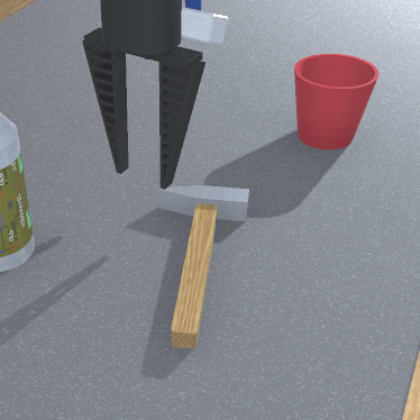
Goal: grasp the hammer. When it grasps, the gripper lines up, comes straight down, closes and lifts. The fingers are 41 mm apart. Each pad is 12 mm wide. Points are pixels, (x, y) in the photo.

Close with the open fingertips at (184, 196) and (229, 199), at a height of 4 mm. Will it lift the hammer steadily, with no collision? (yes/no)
no
